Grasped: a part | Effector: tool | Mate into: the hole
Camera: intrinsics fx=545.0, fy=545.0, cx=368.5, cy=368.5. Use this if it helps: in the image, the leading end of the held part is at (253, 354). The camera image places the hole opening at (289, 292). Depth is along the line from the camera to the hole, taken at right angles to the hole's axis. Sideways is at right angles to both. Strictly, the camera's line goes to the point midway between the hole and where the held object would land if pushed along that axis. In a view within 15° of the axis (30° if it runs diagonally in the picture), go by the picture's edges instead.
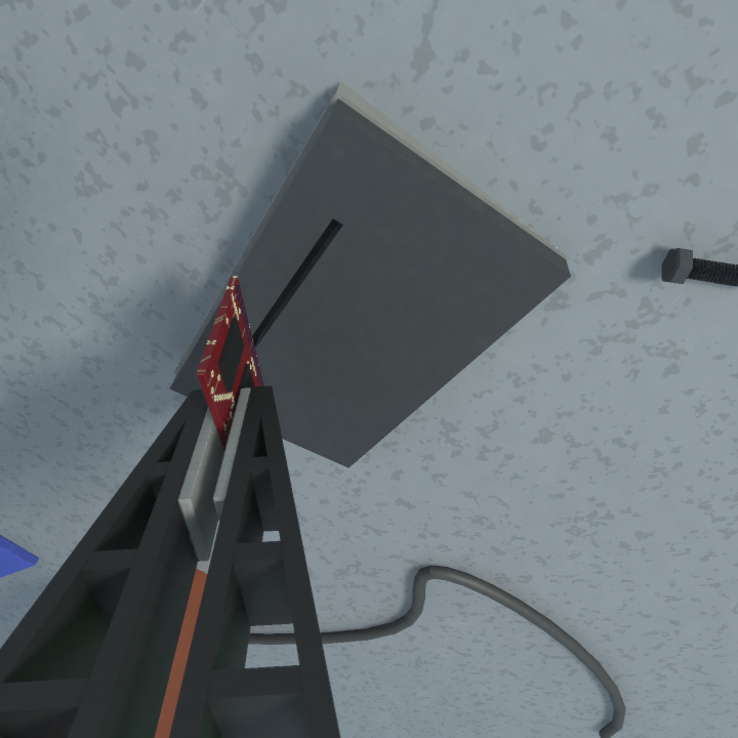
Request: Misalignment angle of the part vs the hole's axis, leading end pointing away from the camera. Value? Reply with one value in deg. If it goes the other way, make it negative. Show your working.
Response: If it were straight, the part would be seen about 46° from end-on
It's seen about 45° from end-on
Its tail end leans 46 - 45 = 1° toward the camera, so its leading end points away from the camera
=> 1
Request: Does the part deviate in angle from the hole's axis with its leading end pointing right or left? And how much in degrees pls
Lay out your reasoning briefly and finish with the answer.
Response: Leading end at (253, 354)
10 mm back along its center line: (246, 382)
If it were straight, that would be at (244, 382)
The difference has a component of 2.0 px right
At about 4.21 px/mm, that's 2.0 / 4.21 = 0.5 mm
Its tail end leans asin(0.5 / 10) = 3° that way, so its leading end points left
=> left, 3 degrees
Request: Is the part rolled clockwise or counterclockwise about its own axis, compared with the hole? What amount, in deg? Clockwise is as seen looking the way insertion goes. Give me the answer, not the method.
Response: counterclockwise, 35 degrees
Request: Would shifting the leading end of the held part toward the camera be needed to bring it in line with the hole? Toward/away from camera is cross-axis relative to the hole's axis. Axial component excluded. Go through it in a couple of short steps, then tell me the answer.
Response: Leading end at (253, 354), hole at (289, 292)
Gap along the axis ≈ 12.6 mm
Pushed straight in, it lands at (264, 322)
Its miss has a component of 37.0 px away from the camera
Scale that way ≈ 2.87 px/mm
Offset = 37.0 / 2.87 = 12.9 mm
=> yes
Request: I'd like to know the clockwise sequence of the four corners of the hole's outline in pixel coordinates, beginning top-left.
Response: (332, 218), (343, 224), (253, 350), (244, 346)
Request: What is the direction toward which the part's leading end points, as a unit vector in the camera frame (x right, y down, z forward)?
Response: [0.03, -0.70, 0.71]
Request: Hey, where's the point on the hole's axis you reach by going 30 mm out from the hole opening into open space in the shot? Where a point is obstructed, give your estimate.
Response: (263, 374)
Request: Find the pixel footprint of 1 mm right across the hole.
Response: 4.0
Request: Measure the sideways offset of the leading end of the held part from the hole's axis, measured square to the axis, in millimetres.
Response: 13.4 mm
